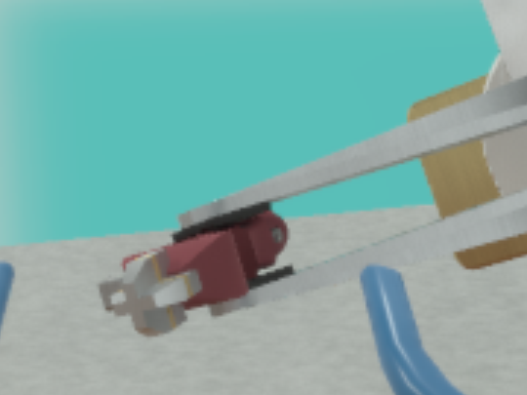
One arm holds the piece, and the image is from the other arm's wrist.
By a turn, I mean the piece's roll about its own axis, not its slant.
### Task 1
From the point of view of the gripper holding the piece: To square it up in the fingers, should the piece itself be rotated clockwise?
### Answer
Yes
